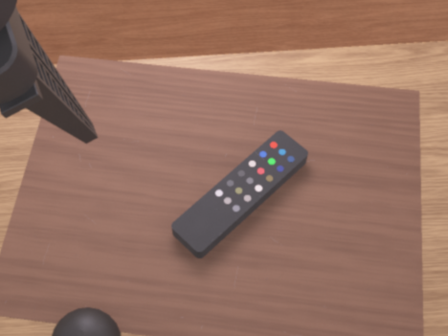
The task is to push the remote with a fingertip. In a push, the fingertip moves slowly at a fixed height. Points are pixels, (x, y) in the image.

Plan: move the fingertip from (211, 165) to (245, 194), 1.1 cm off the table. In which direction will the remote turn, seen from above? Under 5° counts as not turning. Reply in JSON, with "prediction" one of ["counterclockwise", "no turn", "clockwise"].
{"prediction": "no turn"}
